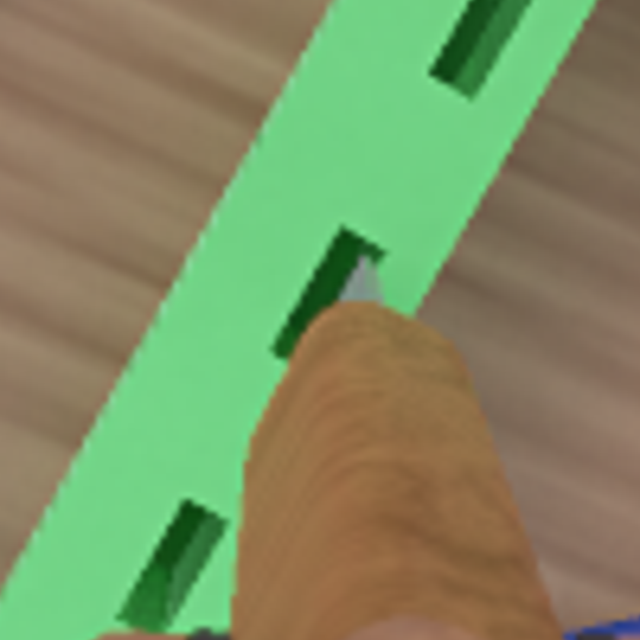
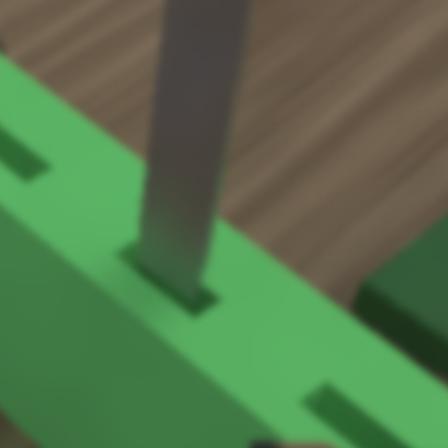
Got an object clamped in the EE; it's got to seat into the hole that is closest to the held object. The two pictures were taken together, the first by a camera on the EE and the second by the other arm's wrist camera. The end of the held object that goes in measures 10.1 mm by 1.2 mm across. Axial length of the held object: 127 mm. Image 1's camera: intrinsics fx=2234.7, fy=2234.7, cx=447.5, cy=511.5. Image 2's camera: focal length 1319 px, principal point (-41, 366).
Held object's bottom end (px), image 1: (343, 299)
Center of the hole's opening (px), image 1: (327, 301)
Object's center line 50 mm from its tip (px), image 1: (356, 417)
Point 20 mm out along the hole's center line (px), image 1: (334, 328)
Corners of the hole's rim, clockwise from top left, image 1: (340, 224), (387, 251), (314, 378), (267, 351)
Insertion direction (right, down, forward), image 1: [-0.08, -0.20, 0.98]
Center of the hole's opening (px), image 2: (167, 276)
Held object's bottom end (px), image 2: (167, 281)
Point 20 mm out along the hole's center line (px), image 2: (196, 152)
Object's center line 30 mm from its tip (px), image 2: (198, 77)
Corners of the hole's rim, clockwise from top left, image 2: (112, 253), (141, 235), (223, 299), (194, 319)
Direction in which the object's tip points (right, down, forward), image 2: [0.01, 0.66, 0.75]
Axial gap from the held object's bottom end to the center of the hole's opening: 0.001 m
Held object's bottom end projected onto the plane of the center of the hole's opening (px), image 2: (166, 285)
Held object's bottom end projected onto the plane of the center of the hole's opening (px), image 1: (343, 298)
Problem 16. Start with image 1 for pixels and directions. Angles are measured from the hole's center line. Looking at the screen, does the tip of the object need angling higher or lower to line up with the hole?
Lower
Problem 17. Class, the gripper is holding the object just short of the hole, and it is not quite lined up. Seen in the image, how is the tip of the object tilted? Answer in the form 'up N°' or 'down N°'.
up 3.5°
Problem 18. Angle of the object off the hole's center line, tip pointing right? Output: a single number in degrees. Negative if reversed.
0.9
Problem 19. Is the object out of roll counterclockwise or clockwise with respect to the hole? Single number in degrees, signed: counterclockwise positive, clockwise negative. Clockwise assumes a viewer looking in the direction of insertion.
2.2
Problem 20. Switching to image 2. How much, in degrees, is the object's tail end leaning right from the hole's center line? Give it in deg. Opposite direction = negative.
-3.4
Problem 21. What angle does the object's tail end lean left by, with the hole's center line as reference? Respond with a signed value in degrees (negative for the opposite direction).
3.4
